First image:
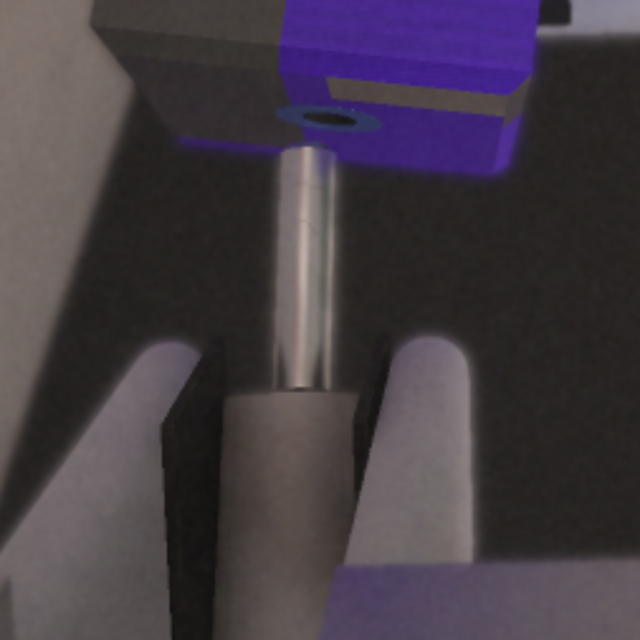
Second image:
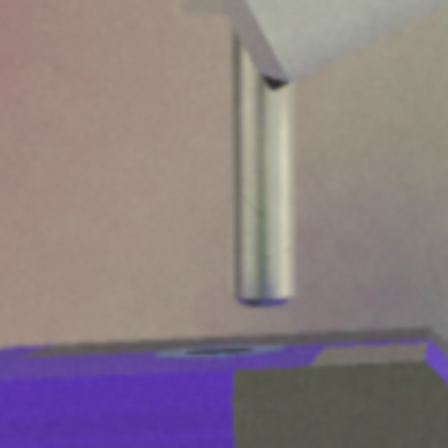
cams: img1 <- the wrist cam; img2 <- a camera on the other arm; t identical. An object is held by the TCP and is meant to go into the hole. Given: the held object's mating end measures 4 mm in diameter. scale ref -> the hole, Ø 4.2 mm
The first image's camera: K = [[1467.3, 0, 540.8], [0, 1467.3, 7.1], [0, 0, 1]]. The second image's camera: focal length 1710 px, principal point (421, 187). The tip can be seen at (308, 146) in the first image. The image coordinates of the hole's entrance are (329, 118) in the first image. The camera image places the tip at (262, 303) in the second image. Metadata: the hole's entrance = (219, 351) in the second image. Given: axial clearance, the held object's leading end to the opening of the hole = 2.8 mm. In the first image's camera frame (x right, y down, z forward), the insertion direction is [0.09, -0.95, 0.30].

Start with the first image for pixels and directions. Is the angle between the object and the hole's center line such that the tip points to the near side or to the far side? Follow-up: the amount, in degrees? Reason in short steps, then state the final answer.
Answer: If it were straight, the object would be seen about 79° from end-on
It's seen about 75° from end-on
Its back end leans 79 - 75 = 4° to the near side, so its tip points to the far side
Answer: 4° to the far side
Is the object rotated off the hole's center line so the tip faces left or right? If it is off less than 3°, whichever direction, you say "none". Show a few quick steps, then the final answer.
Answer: Tip at (308, 146)
30 mm back along its center line: (295, 586)
If it were straight, that would be at (247, 583)
The difference has a component of 48.5 px right
At about 15.15 px/mm, that's 48.5 / 15.15 = 3.2 mm
Its back end leans asin(3.2 / 30) = 6° that way, so its tip points left
Answer: Left
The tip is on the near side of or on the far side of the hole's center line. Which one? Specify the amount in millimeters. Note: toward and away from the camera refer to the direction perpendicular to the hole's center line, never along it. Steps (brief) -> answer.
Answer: The first image: tip at (308, 146), hole at (329, 118)
The second image: tip at (262, 303), hole at (219, 351)
Let g be the gap along the axis, d the offset away from the first image's camera, and s the offset to the right in the first image
s ≈ -1.2 mm
In the first image it looks 2.2 mm out along the axis: 0.98 g + 0.21 d = 2.2
In the second image it looks 2.9 mm across the axis (right is positive): -0.97 d - 0.24 s = 2.9
Solving: g = 2.8 mm, d = -2.7 mm
Answer: 2.7 mm to the near side
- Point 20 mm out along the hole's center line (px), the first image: (292, 390)
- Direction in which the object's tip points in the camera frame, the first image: [-0.03, -0.94, 0.34]
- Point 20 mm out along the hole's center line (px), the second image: (204, 31)
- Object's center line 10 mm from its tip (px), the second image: (262, 144)
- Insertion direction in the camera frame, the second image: [0.05, 1.00, -0.01]
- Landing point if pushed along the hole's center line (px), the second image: (265, 348)
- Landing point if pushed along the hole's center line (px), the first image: (313, 108)
